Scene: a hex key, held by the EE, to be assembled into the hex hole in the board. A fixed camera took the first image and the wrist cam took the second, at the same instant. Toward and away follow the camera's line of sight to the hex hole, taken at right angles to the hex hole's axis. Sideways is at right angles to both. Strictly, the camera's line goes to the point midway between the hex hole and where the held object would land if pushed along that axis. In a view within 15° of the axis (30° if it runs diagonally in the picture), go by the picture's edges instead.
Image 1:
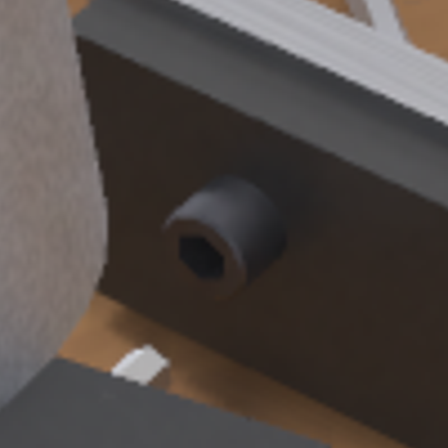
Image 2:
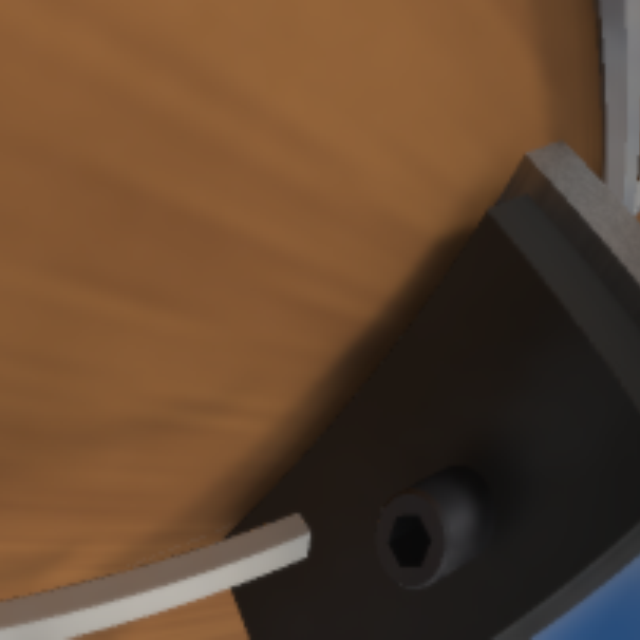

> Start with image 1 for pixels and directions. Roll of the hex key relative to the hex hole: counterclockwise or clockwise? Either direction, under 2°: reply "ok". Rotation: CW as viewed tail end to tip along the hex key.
Counterclockwise
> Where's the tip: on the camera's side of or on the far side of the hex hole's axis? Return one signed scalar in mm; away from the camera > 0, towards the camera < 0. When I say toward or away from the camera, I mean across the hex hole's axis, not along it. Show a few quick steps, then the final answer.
Image 1: tip at (154, 365), hex hole at (201, 257)
Image 2: tip at (296, 536), hex hole at (409, 541)
Let g be the gap along the axis, d the offset away from image 1's camera, and s the offset downward in image 1
s ≈ 4.6 mm
In image 1 it looks 9.7 mm out along the axis: 0.79 g + 0.61 d = 9.7
In image 2 it looks -5.2 mm across the axis (down is positive): -0.92 d - 0.4 s = -5.2
Solving: g = 9.5 mm, d = 3.7 mm
=> +3.7
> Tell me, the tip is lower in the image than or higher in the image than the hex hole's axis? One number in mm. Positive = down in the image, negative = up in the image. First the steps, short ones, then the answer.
Tip at (154, 365), hex hole at (201, 257)
Gap along the axis ≈ 9.5 mm
Pushed straight in, it lands at (216, 311)
Its miss has a component of 50.0 px down in the image
Scale that way ≈ 10.84 px/mm
Offset = 50.0 / 10.84 = 4.6 mm
=> +4.6
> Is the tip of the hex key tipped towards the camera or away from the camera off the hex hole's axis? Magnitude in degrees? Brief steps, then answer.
If it were straight, the hex key would be seen about 53° from end-on
It's seen about 53° from end-on
Its tail end leans 53 - 53 = 0°
=> 0°
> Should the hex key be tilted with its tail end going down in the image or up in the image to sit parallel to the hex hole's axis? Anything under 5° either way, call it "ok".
ok
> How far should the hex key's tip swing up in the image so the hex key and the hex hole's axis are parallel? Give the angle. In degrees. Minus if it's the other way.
0
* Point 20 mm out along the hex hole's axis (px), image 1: (68, 373)
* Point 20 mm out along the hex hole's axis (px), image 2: (229, 622)
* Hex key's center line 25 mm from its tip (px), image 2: (33, 619)
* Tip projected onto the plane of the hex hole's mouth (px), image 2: (373, 502)
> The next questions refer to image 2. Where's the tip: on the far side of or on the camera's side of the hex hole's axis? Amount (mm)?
Far side, 3.0 mm
